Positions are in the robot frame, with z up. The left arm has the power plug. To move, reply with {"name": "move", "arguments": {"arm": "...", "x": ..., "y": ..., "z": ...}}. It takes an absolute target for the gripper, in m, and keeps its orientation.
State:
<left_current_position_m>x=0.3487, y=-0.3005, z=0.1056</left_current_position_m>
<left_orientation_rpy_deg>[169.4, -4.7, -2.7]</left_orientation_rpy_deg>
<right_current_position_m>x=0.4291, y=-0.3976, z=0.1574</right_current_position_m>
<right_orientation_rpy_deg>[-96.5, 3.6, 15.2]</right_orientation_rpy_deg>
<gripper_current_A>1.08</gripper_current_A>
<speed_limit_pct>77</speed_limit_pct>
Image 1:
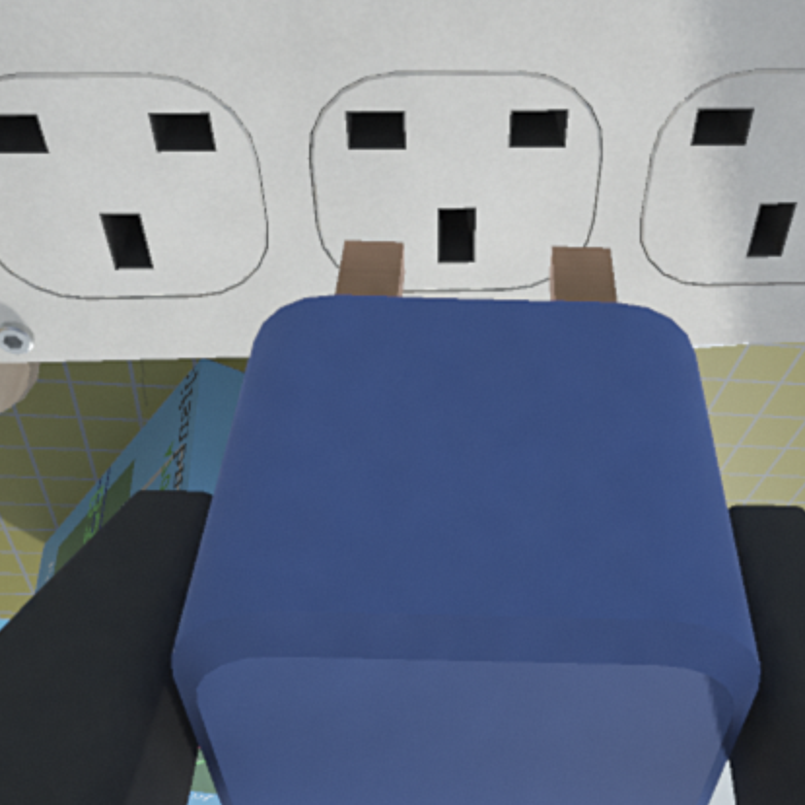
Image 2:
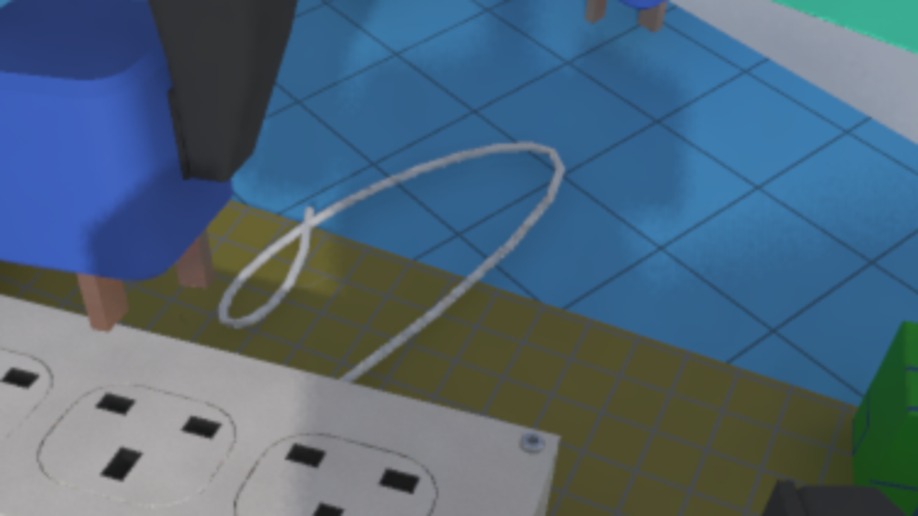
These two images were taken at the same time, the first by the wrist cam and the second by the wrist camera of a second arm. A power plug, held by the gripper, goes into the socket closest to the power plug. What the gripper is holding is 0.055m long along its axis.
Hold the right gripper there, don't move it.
{"name": "move", "arguments": {"arm": "right", "x": 0.4291, "y": -0.3976, "z": 0.1574}}
